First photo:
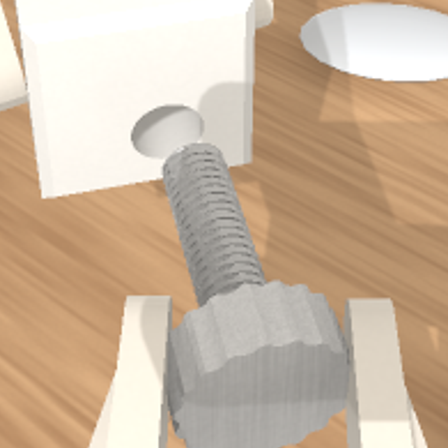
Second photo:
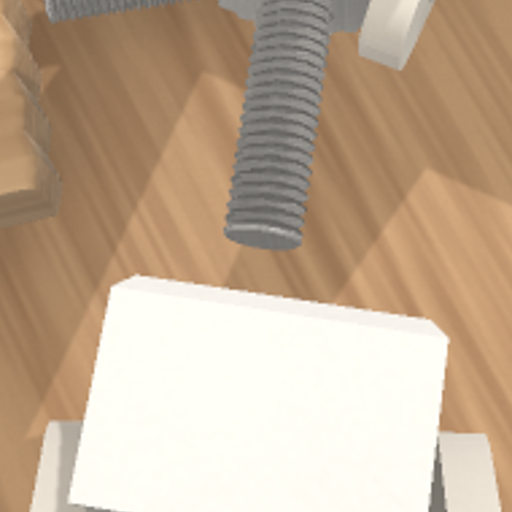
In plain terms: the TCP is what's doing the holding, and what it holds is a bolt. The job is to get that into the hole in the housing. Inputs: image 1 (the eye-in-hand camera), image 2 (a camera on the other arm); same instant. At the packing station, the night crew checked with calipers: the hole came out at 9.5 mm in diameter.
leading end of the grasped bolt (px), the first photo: (192, 164)
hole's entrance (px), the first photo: (167, 132)
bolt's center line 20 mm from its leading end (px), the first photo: (234, 298)
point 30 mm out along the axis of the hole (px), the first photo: (220, 327)
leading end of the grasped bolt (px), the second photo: (262, 240)
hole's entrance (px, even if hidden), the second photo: (265, 331)
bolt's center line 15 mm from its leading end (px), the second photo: (283, 95)
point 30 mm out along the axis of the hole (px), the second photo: (312, 43)
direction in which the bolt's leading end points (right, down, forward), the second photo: [-0.15, 0.93, -0.34]
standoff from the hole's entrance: 8 mm
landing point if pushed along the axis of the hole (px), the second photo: (247, 324)
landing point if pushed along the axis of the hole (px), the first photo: (179, 117)
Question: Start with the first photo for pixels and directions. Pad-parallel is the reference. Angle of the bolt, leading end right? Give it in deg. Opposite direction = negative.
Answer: -15
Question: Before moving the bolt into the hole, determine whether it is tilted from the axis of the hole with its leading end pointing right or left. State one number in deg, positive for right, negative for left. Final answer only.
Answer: -1
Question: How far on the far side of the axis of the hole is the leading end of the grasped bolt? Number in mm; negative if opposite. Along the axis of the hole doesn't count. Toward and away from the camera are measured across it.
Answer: -2
